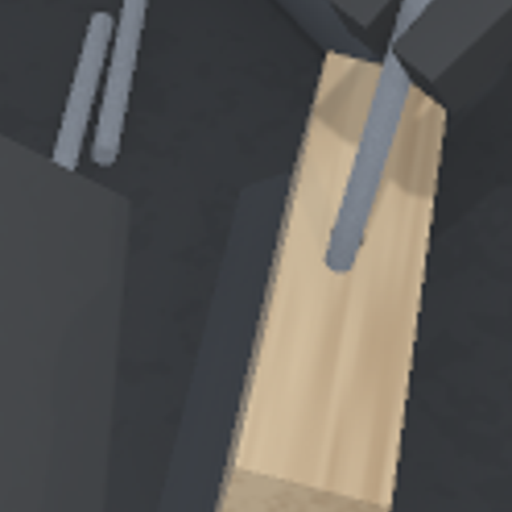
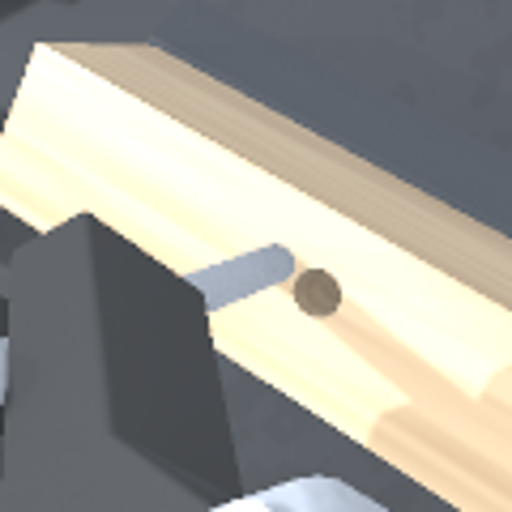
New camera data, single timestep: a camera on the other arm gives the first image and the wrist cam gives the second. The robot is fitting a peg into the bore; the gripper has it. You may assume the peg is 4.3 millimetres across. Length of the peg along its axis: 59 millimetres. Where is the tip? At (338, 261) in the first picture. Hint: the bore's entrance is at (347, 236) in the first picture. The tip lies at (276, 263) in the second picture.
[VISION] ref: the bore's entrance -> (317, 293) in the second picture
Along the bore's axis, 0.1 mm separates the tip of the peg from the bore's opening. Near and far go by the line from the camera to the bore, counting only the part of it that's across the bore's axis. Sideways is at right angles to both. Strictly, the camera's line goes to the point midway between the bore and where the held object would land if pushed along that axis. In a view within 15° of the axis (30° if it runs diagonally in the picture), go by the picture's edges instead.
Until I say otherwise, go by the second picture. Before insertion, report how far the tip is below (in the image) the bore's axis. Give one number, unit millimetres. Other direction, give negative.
-4.7
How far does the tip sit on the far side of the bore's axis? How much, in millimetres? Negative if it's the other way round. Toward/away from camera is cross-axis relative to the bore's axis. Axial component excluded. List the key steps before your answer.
The second picture: tip at (276, 263), bore at (317, 293)
The first picture: tip at (338, 261), bore at (347, 236)
Let g be the gap along the axis, d the offset away from the second picture's camera, and s the offset downward in the second picture
s ≈ -4.7 mm
In the second picture it looks 2.4 mm out along the axis: 0.38 g + 0.92 d + 0.05 s = 2.4
In the first picture it looks -3.8 mm out along the axis: 0.7 g - 0.37 d + 0.61 s = -3.8
Solving: g = 0.1 mm, d = 2.8 mm
Answer: +2.8
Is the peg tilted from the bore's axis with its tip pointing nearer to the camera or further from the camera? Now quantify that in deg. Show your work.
Tip at (276, 263)
10 mm back along its center line: (238, 277)
If it were straight, that would be at (238, 277)
The difference has a component of 0.0 px further from the camera
At about 8.92 px/mm, that's 0.0 / 8.92 = 0.0 mm
Its back end leans asin(0.0 / 10) = 0° that way
Answer: 0°
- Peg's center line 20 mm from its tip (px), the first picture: (369, 163)
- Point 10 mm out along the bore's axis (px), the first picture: (362, 188)
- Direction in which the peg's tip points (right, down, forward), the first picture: [-0.22, 0.80, 0.56]
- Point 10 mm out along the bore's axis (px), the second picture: (281, 310)
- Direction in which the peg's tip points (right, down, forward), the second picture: [0.53, -0.10, 0.84]
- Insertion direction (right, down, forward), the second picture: [0.53, -0.10, 0.84]
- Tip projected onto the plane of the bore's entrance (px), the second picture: (276, 262)
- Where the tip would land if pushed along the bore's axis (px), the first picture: (338, 262)
